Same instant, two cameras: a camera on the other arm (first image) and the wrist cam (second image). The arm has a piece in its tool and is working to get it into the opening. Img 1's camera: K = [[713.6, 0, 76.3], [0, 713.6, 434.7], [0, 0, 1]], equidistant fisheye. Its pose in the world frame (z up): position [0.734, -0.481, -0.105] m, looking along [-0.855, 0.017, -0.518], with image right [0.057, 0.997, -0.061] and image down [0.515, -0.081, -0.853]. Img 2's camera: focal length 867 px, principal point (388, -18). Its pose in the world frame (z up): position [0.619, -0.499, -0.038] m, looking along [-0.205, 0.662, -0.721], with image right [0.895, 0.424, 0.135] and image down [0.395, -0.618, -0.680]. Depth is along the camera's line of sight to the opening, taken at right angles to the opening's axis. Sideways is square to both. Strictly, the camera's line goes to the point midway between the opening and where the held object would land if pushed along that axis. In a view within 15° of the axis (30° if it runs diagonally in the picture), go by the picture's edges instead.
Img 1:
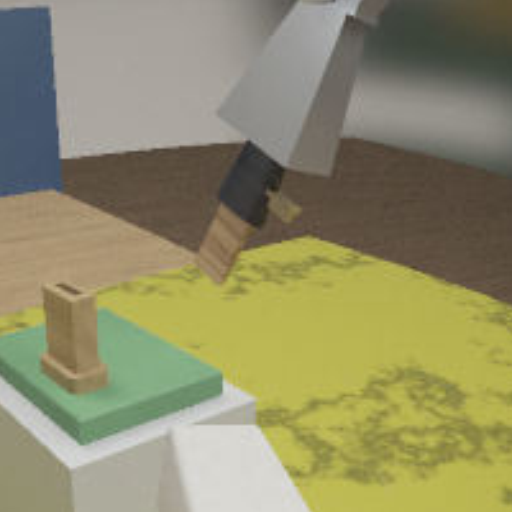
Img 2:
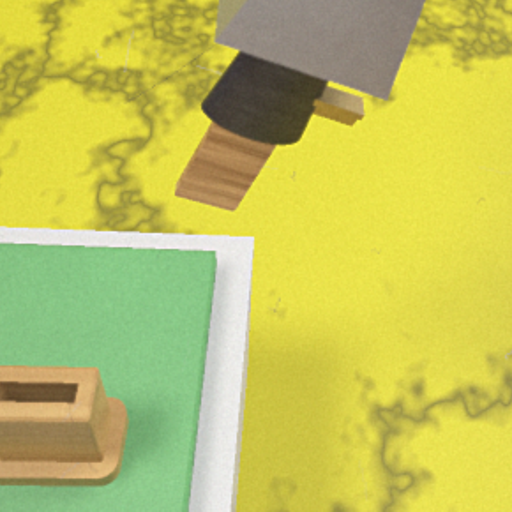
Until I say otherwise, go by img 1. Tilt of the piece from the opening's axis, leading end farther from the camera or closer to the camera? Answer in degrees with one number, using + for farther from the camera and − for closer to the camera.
12

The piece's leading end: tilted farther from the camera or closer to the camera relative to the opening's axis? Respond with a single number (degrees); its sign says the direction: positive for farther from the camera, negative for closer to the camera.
12

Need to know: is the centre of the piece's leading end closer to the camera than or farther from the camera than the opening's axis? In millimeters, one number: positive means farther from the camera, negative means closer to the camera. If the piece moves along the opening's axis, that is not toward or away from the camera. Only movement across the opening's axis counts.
0.0

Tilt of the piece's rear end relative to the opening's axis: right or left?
right

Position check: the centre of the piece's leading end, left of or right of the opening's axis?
right

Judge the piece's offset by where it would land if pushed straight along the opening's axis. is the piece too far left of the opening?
no
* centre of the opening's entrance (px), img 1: (68, 288)
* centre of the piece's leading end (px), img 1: (208, 274)
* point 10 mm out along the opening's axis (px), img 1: (65, 247)
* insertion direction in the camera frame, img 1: [0.06, 0.85, 0.52]
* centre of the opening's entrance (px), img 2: (36, 392)
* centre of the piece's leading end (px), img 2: (204, 199)
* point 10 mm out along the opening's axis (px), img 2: (23, 363)
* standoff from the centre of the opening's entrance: 2.8 mm
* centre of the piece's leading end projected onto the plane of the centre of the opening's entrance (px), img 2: (205, 208)
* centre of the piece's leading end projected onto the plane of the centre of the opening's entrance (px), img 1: (208, 285)
